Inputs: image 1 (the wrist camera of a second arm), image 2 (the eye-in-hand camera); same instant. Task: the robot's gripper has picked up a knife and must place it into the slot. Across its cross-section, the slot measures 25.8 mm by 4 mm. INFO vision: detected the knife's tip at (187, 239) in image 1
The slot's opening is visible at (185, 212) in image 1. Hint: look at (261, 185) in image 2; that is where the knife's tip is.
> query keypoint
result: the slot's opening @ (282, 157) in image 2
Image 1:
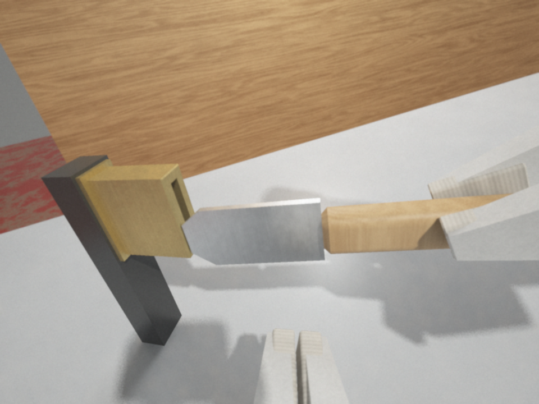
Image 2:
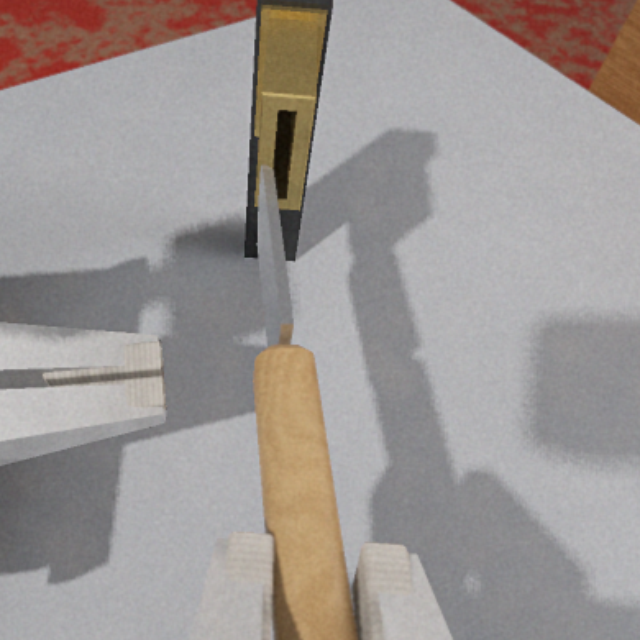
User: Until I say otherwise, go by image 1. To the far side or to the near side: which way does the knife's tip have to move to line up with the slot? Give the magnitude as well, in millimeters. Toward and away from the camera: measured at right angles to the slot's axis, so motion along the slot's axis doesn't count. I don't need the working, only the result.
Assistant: Near side, 2 mm
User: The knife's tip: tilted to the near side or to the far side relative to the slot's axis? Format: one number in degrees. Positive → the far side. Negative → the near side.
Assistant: -6
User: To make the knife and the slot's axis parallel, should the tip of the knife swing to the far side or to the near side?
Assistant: Far side
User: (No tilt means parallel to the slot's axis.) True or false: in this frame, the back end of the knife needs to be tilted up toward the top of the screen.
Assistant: False
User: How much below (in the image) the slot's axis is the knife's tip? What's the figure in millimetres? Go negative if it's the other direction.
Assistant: 9
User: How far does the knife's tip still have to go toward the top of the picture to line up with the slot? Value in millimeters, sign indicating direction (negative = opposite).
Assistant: 9
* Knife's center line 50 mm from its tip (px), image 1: (329, 230)
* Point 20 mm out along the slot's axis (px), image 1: (237, 213)
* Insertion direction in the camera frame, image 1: [-0.96, 0.00, 0.29]
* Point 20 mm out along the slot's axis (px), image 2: (278, 222)
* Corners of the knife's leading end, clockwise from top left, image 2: (260, 165), (265, 164), (262, 204), (258, 204)
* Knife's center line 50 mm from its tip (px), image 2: (283, 370)
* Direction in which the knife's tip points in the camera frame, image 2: [-0.08, -0.78, 0.62]
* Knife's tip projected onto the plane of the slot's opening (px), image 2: (262, 184)
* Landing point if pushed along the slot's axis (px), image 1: (187, 239)
